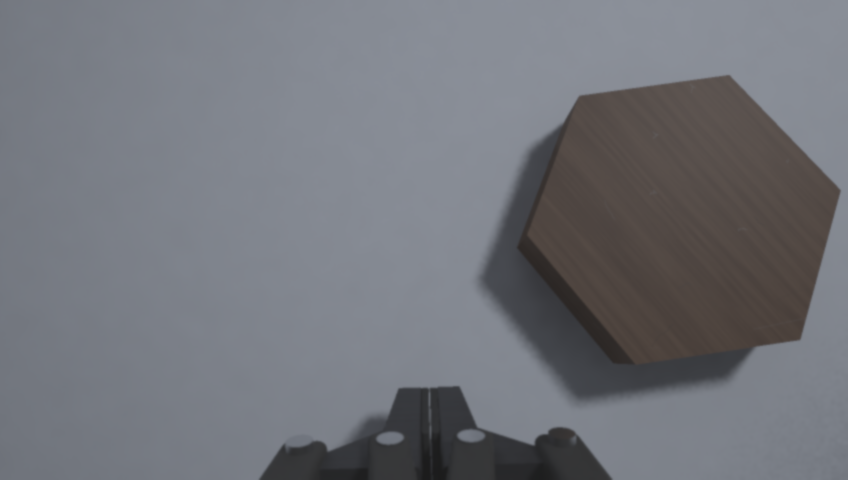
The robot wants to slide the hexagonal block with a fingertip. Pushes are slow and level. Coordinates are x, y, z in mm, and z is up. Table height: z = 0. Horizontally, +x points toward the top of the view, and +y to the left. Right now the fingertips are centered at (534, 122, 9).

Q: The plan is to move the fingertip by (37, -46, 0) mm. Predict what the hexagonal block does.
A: It slides along with almost no turn.
